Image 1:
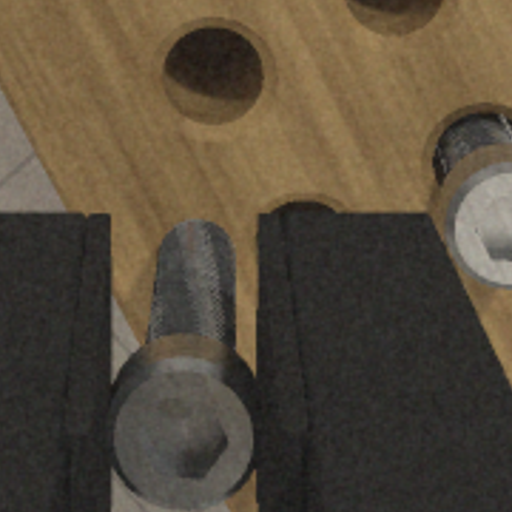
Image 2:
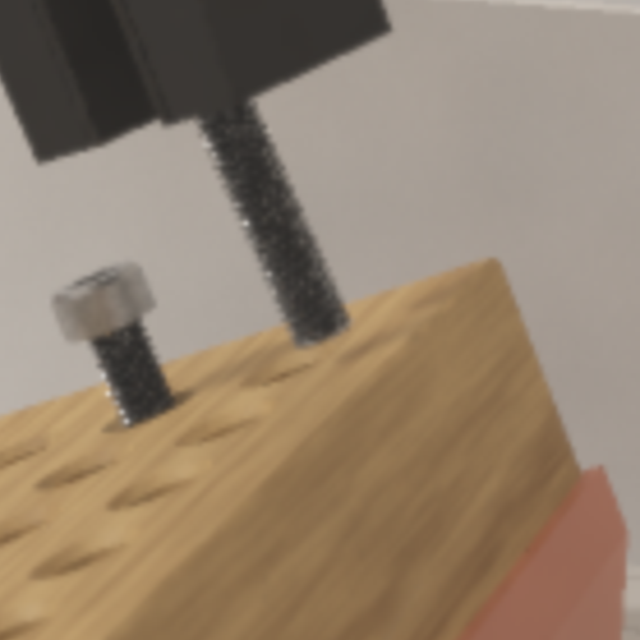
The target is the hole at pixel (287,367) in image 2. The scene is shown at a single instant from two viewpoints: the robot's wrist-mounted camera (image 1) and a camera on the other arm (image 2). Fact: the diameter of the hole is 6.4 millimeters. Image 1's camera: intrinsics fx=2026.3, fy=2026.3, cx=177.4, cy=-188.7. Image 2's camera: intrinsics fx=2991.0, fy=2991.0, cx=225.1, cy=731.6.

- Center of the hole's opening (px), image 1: (304, 253)
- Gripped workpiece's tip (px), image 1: (197, 255)
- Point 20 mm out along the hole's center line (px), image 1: (324, 387)
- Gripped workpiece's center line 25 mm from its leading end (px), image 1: (185, 407)
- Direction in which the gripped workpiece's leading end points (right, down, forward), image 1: [0.03, -0.09, 1.00]
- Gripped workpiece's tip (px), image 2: (324, 335)
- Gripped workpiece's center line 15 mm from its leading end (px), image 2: (243, 153)
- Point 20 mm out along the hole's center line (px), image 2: (187, 124)
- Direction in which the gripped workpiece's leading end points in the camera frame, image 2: [0.41, 0.85, 0.33]
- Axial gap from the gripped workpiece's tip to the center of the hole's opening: 2.2 mm
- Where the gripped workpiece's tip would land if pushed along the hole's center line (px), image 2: (335, 362)
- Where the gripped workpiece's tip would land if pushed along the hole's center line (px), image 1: (197, 242)
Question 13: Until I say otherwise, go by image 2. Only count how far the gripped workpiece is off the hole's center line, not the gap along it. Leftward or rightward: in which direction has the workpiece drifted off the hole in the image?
Rightward
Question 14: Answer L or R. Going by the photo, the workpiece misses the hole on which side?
R
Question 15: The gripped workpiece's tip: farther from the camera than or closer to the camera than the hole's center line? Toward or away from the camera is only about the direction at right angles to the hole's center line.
Closer
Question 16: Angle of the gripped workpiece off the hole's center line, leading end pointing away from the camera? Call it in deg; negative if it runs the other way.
+3
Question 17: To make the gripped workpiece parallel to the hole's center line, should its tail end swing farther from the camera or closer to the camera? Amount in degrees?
Farther, 3°
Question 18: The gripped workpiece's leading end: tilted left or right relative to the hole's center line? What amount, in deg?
Right, 2°
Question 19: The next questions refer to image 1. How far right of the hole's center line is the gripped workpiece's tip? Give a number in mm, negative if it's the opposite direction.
-6.8
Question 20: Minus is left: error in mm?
-6.8 mm
